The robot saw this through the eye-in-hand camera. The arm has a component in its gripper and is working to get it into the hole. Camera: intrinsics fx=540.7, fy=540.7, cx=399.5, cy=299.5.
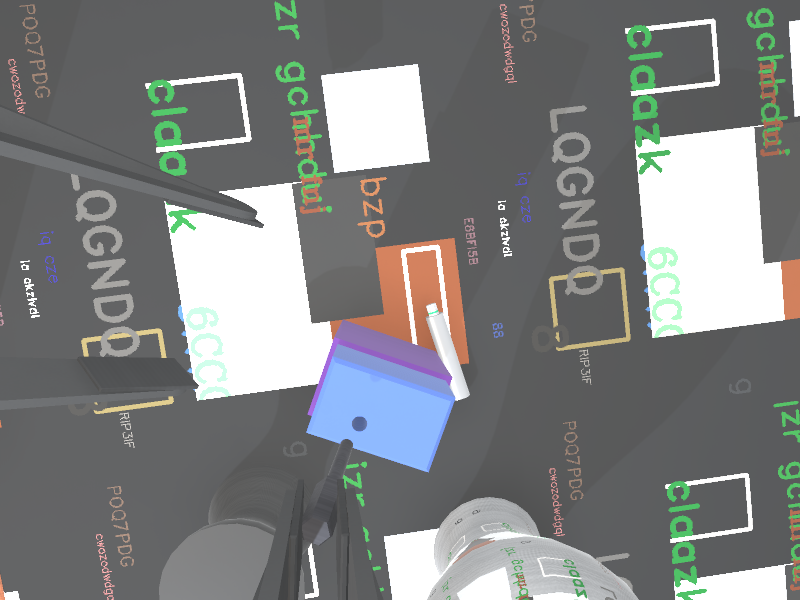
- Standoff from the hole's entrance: 12.8 mm
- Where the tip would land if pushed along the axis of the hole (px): (348, 433)
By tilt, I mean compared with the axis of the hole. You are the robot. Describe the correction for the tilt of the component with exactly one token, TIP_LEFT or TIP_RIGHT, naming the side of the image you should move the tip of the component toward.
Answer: TIP_LEFT
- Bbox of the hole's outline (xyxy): [351, 416, 367, 431]
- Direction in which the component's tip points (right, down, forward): [0.06, -0.17, 0.98]
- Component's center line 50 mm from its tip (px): (317, 525)
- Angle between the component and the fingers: 14.8 deg
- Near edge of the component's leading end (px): (347, 439)
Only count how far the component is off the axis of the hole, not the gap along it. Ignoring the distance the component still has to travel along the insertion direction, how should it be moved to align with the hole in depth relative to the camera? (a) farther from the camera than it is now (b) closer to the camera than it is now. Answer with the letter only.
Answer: b
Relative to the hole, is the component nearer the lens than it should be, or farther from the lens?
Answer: Farther
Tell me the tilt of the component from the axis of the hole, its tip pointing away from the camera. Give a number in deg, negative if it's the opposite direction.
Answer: -6.0
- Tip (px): (346, 445)
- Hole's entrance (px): (359, 423)
